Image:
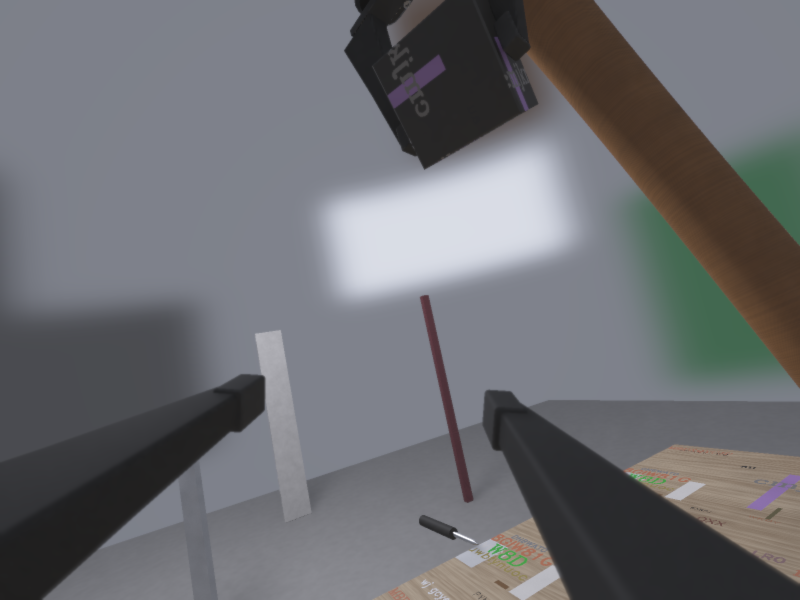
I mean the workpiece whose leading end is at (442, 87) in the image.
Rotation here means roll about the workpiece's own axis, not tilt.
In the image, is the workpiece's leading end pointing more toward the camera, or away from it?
toward

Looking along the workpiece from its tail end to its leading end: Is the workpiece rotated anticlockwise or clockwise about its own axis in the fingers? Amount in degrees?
10 degrees anticlockwise

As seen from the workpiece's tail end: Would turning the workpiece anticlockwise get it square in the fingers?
no

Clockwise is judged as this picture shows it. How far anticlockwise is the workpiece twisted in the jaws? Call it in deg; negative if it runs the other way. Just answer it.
-10
